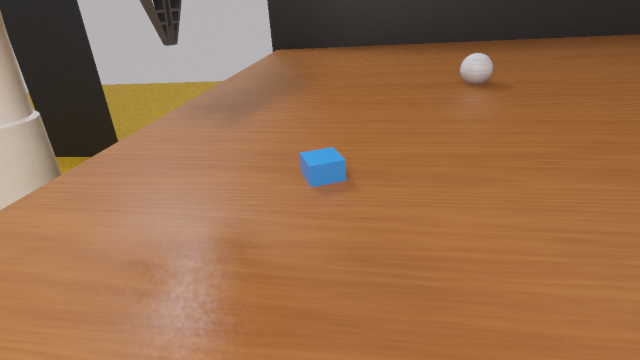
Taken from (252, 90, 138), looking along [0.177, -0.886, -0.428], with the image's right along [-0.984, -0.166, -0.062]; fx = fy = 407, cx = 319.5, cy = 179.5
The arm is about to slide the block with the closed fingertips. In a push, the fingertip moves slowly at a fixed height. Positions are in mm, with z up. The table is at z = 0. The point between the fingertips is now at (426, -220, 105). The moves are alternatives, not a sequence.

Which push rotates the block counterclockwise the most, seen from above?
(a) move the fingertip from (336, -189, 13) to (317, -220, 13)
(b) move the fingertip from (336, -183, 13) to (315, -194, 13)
(b)
